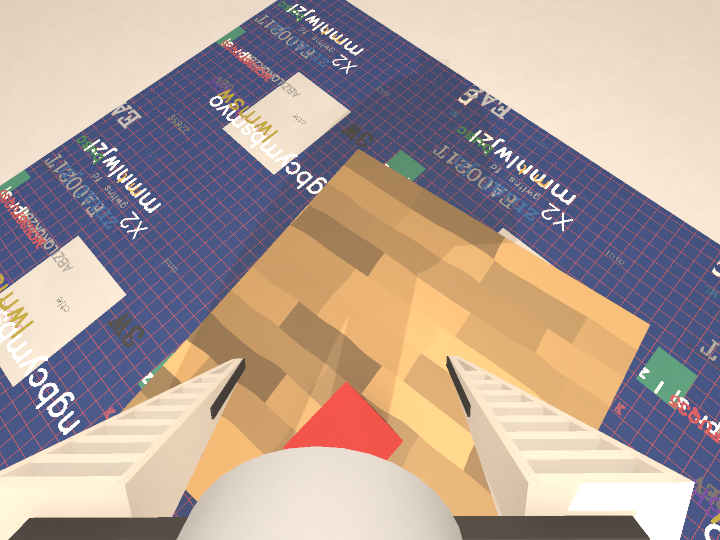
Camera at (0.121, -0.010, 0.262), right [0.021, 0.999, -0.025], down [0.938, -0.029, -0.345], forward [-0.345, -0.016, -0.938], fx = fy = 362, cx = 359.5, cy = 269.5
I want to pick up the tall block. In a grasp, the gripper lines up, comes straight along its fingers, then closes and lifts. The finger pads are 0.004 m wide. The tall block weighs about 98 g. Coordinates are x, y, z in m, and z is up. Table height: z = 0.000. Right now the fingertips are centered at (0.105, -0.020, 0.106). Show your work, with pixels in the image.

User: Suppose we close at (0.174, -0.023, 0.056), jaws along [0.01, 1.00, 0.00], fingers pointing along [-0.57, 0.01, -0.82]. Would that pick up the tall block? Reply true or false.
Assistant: Open fingertips: (259, 520) and (434, 520)
Their height above the table: 0.056 m
Way in: clear.
Between the pads: nothing. They close 0.021 m to the side of it.
Answer: false
